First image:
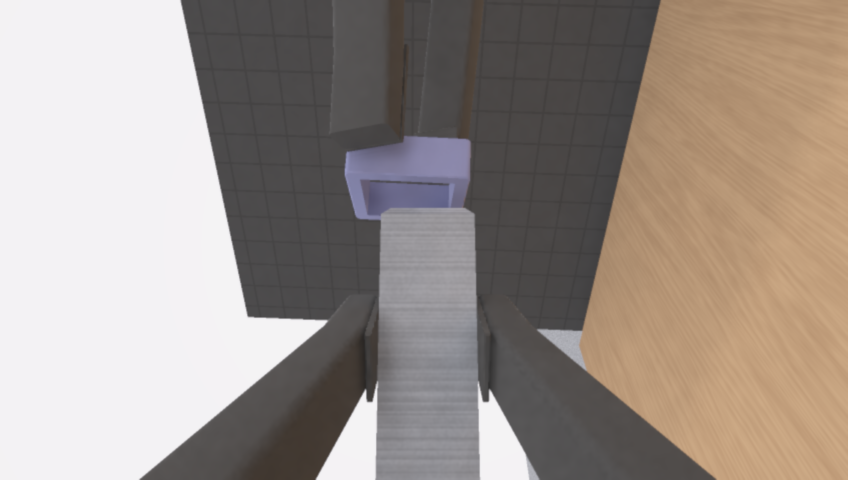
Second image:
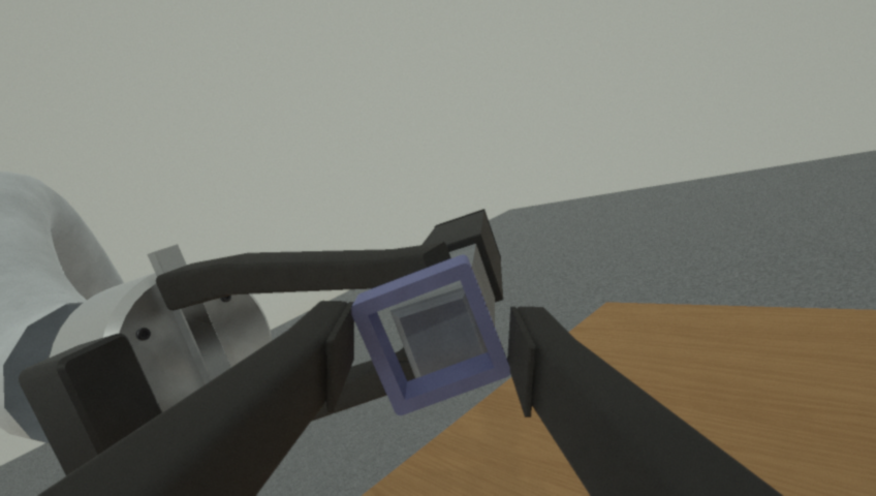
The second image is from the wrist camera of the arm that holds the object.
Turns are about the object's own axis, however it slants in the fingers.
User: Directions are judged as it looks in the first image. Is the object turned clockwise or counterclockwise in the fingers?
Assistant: Clockwise

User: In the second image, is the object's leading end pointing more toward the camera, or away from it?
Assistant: Away

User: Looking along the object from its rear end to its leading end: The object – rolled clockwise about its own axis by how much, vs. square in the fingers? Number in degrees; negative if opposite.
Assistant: -23

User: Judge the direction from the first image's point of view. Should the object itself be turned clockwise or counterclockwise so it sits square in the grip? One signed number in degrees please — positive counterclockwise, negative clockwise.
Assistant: 23

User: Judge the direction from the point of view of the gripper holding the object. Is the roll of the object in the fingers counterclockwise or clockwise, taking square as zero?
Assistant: Counterclockwise
